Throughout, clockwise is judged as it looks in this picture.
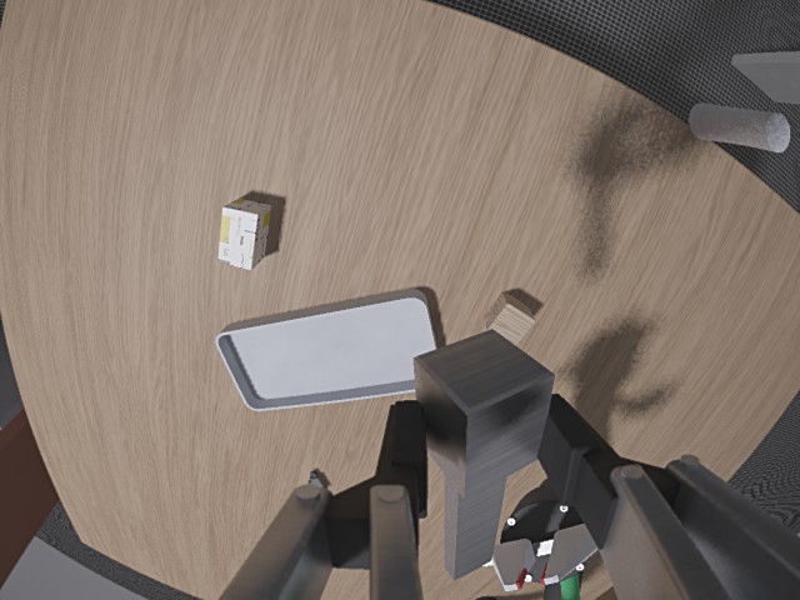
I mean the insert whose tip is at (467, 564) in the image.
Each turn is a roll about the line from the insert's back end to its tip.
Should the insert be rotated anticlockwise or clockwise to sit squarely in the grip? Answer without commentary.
clockwise
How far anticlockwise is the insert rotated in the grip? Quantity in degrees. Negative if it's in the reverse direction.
26.1
